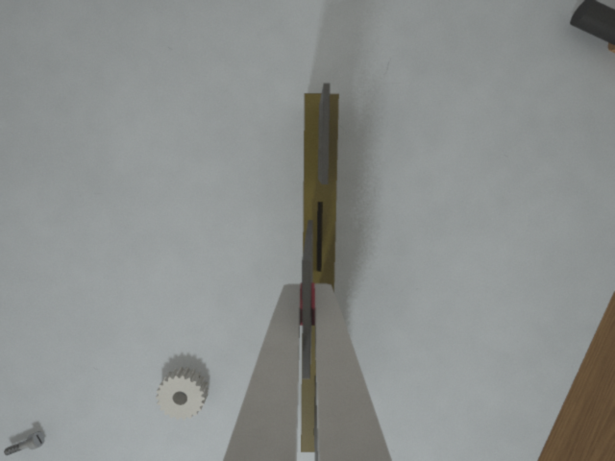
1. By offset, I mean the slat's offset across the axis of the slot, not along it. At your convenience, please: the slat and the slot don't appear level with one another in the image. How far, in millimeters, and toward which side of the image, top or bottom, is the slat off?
Toward the bottom, 9.2 mm

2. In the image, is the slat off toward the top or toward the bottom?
Bottom

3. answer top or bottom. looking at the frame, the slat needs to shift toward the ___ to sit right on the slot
top

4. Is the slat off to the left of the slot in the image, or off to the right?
It's off to the left.
